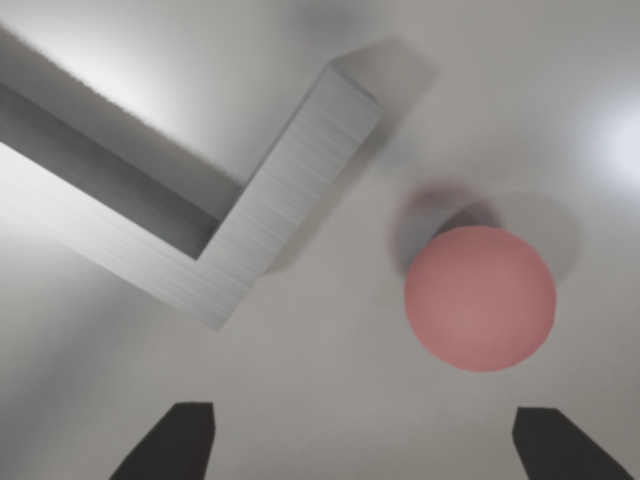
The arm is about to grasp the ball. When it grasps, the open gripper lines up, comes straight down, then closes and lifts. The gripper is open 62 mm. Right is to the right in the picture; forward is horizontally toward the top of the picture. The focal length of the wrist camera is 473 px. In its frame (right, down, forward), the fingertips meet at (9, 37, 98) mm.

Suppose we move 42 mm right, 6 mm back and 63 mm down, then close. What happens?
It's held firmly, and lifts cleanly.
